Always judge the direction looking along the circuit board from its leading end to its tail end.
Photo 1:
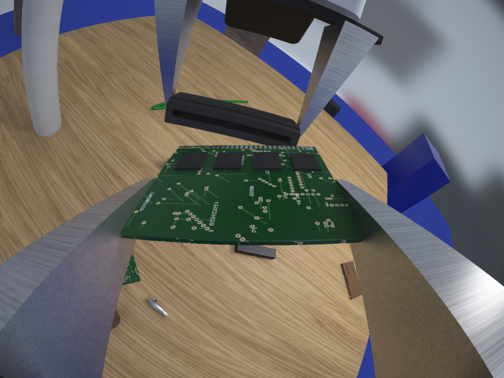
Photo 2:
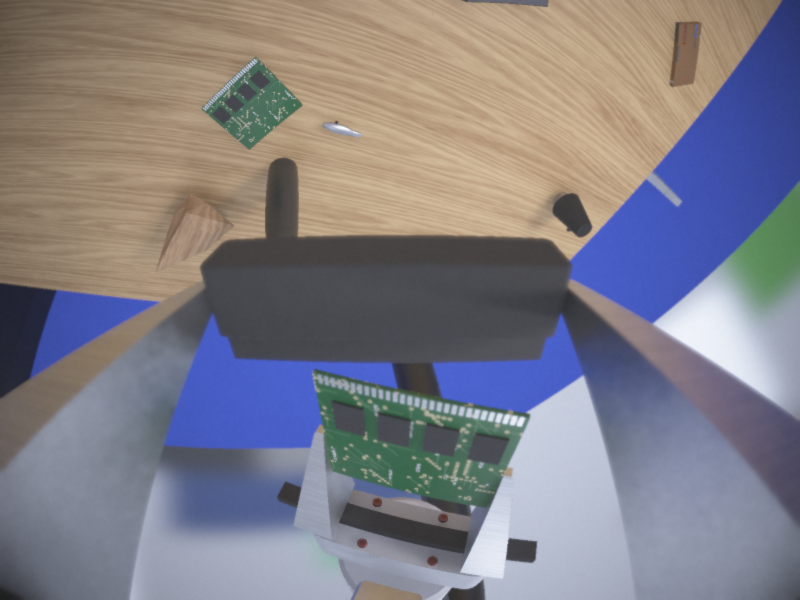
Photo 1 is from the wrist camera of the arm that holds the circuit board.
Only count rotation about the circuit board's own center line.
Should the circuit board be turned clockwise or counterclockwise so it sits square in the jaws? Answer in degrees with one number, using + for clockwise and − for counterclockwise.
0

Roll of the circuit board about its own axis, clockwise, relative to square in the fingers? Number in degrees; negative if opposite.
0
